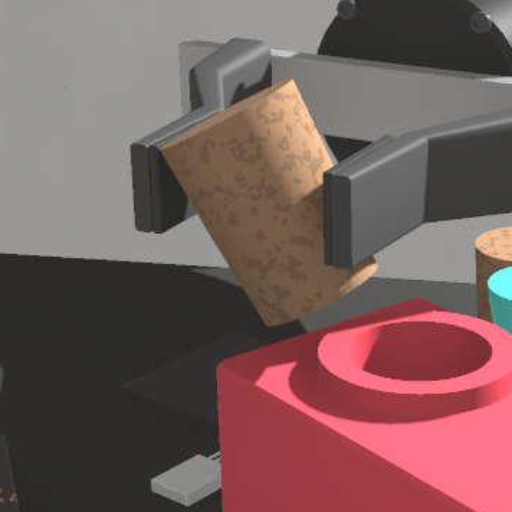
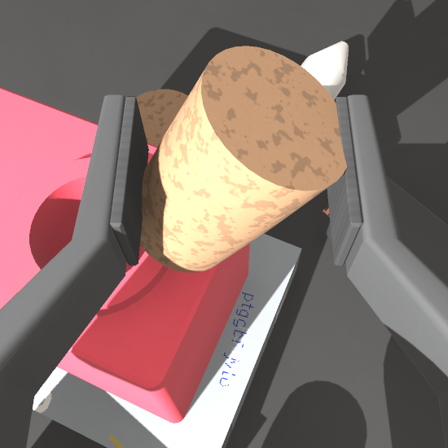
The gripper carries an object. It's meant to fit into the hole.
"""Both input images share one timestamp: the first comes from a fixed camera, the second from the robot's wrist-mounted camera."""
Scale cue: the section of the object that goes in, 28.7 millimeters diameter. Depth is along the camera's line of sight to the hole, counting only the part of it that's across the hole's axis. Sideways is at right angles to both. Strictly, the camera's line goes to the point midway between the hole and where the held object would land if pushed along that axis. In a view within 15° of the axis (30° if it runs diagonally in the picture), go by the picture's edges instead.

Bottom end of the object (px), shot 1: [321, 295]
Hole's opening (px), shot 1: [418, 350]
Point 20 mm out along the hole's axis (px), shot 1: [418, 256]
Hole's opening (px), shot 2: [91, 228]
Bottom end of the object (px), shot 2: [182, 218]
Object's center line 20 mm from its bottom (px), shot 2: [223, 175]
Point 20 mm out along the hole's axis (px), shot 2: [70, 188]
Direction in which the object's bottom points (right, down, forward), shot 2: [-0.47, 0.51, 0.72]
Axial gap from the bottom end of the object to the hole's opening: 7.3 mm
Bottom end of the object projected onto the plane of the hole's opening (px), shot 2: [185, 232]
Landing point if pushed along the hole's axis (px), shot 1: [322, 327]

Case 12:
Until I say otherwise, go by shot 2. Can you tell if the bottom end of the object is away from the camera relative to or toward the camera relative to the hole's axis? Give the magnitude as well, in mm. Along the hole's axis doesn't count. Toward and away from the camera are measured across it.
Toward, 9.5 mm

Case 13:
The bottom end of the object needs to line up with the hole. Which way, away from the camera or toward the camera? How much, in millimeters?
Away, 9.5 mm

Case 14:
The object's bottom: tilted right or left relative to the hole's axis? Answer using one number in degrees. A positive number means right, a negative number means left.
-27

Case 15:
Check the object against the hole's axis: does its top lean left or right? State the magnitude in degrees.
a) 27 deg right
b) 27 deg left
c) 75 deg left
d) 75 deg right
a

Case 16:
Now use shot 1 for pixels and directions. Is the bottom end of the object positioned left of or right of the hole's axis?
Left
